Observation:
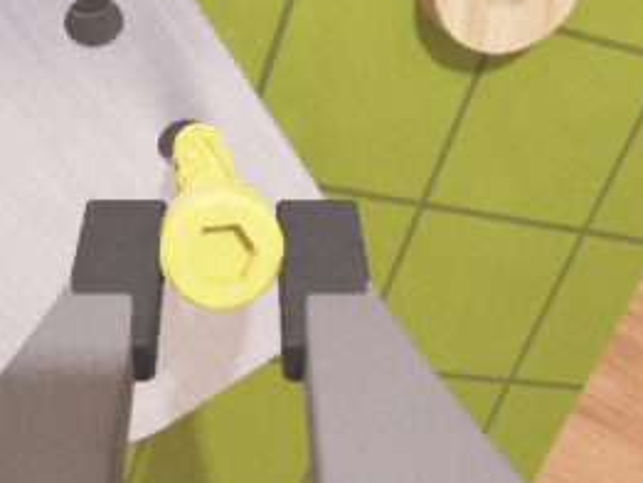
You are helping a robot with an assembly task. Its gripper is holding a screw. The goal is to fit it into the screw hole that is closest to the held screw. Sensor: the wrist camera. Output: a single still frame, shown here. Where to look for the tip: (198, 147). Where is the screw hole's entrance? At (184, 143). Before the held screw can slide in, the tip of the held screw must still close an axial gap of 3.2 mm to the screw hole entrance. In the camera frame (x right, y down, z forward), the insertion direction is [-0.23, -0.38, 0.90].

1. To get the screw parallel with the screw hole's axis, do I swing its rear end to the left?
No
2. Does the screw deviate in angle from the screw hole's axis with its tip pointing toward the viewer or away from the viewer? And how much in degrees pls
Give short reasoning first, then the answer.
If it were straight, the screw would be seen about 30° from end-on
It's seen about 14° from end-on
Its rear end leans 30 - 14 = 16° toward the viewer, so its tip points away from the viewer
So: 16° away
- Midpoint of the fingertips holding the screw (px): (222, 217)
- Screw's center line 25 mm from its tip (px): (207, 184)
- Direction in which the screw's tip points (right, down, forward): [-0.10, -0.15, 0.98]
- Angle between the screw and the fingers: 27°
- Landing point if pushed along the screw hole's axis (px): (195, 139)
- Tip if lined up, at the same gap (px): (187, 151)
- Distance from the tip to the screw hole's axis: 2.4 mm
